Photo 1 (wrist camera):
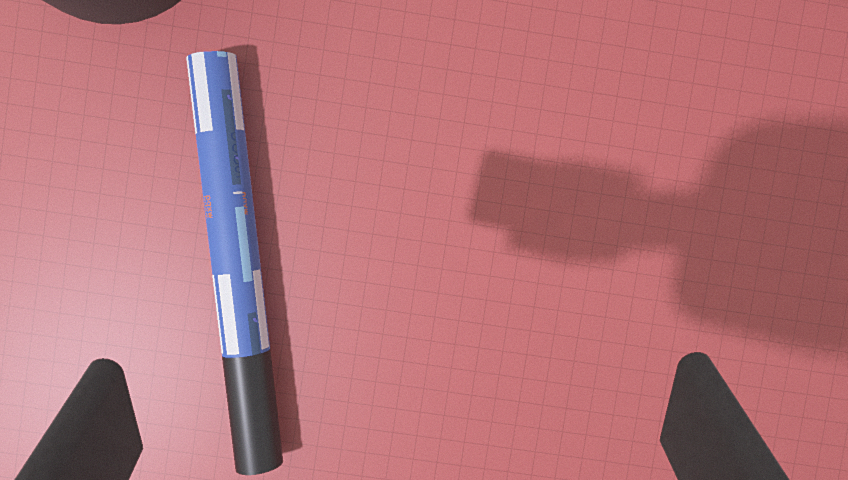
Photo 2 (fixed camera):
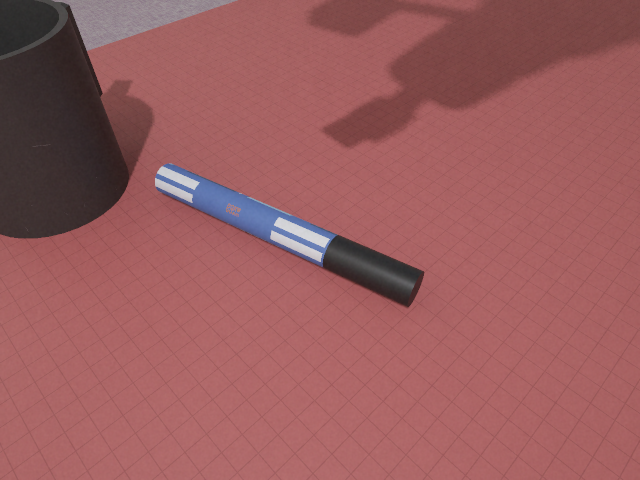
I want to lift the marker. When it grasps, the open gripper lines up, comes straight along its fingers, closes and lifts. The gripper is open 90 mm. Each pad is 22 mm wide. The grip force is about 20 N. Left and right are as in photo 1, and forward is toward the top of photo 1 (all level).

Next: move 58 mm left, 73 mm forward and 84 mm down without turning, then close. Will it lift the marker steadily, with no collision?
No
